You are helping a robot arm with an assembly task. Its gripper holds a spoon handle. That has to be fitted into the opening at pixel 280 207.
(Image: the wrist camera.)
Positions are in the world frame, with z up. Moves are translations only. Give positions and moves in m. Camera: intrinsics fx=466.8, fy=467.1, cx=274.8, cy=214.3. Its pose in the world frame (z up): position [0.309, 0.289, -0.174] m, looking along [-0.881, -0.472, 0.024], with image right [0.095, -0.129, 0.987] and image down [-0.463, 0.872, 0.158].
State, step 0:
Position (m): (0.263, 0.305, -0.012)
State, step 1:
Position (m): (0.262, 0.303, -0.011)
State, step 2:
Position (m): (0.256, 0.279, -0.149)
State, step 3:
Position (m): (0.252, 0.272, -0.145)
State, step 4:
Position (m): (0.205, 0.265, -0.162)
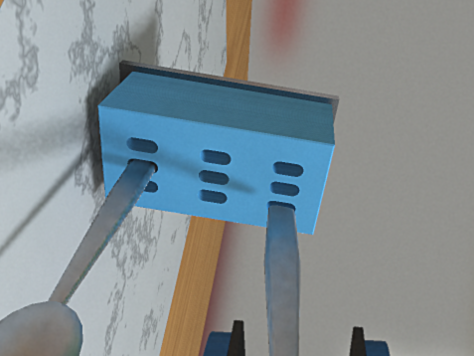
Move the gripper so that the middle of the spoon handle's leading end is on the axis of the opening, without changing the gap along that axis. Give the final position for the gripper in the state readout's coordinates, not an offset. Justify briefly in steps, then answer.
Now at (0.205, 0.265, -0.162)
Move by (-0.004, 0.002, 0.000)
x: 0.205 - 0.004 = 0.201
y: 0.265 + 0.002 = 0.267
z: -0.162 + 0.000 = -0.162
Answer: (0.201, 0.267, -0.162)
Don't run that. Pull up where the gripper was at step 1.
(0.262, 0.303, -0.011)
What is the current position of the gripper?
(0.205, 0.265, -0.162)
